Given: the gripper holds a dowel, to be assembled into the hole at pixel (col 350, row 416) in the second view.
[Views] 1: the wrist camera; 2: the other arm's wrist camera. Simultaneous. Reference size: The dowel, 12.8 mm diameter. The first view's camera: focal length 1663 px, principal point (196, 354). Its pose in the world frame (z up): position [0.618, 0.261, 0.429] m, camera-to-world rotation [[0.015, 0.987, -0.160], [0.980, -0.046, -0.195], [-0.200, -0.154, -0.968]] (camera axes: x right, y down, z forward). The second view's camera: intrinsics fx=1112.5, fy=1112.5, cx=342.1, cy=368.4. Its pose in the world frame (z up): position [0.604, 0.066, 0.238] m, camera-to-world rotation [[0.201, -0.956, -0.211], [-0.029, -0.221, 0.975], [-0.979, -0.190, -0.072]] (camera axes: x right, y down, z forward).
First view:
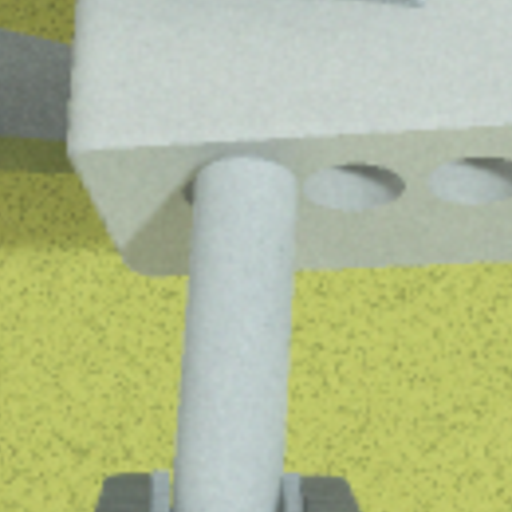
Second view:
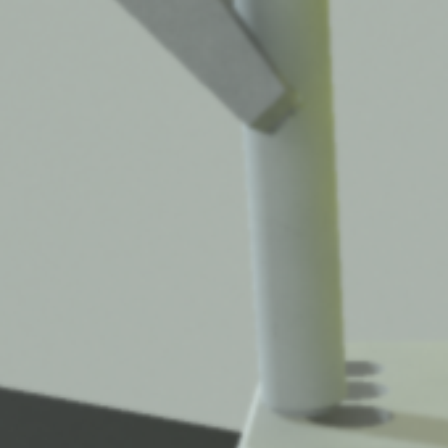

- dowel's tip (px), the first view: (247, 172)
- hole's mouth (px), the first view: (232, 194)
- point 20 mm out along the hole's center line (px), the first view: (229, 337)
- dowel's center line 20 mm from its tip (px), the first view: (238, 318)
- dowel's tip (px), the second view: (304, 407)
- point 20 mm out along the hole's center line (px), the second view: (349, 280)
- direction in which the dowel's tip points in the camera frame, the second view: [0.04, 0.97, 0.26]
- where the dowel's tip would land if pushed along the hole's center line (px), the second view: (304, 411)
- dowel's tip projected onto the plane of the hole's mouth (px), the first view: (247, 168)

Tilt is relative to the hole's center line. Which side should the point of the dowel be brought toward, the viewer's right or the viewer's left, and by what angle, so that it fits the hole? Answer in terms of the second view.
The viewer's left, 2.1°

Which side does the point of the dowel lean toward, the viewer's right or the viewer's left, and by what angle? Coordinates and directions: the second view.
The viewer's right, 2.1°

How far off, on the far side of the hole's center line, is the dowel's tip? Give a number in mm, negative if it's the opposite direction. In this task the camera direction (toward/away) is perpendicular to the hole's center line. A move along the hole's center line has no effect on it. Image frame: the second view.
3.1

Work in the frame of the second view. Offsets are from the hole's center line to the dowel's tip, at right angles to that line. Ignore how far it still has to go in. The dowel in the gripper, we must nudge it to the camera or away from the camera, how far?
To the camera, 3.1 mm.

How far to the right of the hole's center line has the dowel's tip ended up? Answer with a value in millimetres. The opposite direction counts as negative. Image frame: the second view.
-6.8

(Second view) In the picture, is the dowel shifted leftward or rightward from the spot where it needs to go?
It's shifted leftward.

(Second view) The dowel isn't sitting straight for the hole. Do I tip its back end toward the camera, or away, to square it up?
Away

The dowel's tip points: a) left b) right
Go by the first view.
b

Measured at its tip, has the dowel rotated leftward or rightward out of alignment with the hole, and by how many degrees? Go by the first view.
Rightward, 2.3°
